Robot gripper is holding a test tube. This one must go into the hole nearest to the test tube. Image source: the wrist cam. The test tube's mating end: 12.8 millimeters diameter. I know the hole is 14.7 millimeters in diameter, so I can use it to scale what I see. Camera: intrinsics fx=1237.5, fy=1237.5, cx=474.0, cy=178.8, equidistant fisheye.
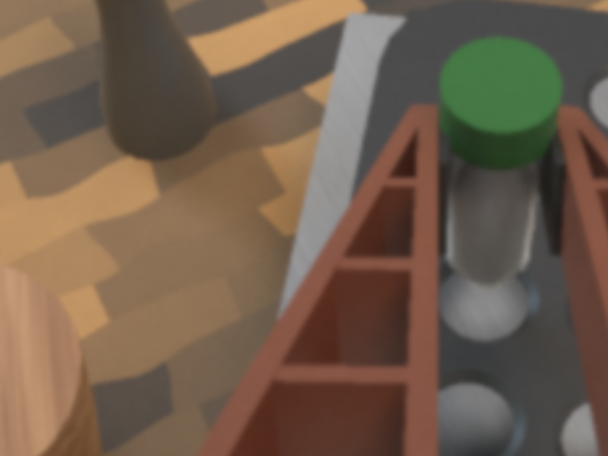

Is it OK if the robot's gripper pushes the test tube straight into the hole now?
Yes. It's lined up and straight, so slide it straight in.
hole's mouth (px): [483, 296]
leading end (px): [484, 285]
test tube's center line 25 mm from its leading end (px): [491, 198]
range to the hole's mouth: 20.0 cm
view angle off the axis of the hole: 29 degrees
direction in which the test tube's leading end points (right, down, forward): [-0.03, 0.57, 0.82]

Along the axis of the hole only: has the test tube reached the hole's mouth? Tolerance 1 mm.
no
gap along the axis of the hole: 3 mm
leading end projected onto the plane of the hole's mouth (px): [483, 293]
